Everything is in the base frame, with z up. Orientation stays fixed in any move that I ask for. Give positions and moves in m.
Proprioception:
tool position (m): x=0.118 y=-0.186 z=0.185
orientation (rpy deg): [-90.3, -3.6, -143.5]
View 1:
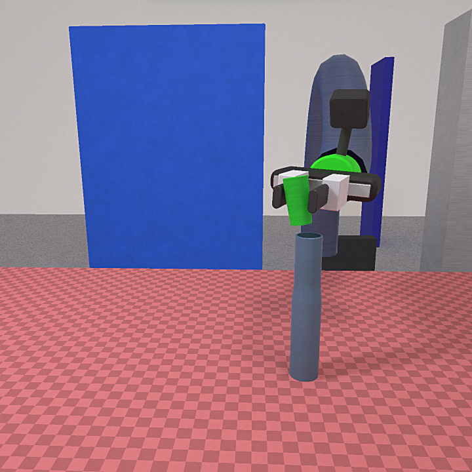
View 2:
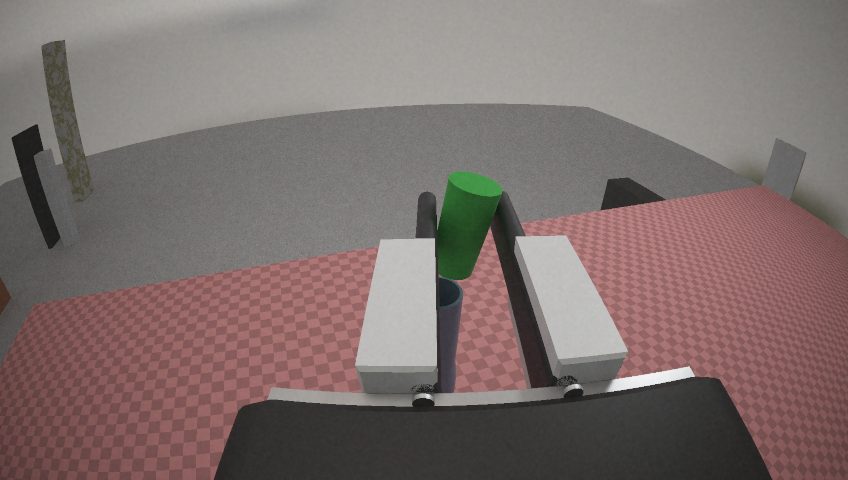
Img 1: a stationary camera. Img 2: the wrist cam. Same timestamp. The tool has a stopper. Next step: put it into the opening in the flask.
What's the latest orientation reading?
[-90.3, -3.6, -143.5]
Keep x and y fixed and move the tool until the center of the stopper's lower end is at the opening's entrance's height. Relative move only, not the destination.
x=0.000 y=0.000 z=-0.012
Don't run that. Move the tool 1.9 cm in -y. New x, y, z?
x=0.118 y=-0.205 z=0.185
